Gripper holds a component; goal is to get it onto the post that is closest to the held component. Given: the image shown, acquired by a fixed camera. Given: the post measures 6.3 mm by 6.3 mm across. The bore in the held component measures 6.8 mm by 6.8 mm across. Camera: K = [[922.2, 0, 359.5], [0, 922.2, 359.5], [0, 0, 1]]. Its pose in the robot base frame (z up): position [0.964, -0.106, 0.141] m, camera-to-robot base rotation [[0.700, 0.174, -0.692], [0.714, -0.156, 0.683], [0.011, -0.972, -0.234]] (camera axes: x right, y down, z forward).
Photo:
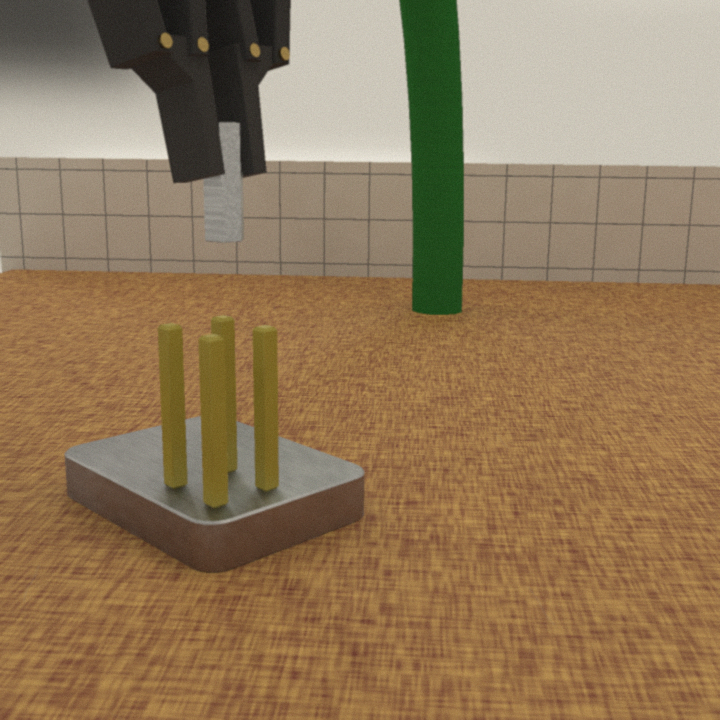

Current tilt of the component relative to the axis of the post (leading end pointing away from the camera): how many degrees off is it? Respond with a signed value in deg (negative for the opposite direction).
0
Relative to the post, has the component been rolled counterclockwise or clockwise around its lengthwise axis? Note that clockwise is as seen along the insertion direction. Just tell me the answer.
counterclockwise
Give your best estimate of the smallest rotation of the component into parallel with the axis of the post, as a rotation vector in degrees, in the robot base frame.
[0, 0, 0]
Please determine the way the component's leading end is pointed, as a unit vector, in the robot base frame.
[0.00, 0.00, -1.00]
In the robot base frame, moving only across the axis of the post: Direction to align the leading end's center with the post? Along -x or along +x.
-x
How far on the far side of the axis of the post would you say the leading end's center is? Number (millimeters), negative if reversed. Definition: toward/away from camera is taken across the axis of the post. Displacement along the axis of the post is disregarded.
-1.9
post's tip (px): x=222, y=316
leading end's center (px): x=224, y=240
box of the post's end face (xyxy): [212, 314, 232, 318]
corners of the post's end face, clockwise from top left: x=212, y=316, x=224, y=314, x=232, y=316, x=221, y=318
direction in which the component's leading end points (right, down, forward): [-0.01, 0.97, 0.23]
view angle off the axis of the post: 79°
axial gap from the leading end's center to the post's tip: 27.7 mm
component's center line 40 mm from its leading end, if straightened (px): x=222, y=123
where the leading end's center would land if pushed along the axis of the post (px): x=226, y=317
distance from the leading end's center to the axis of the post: 2.4 mm
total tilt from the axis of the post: 0°
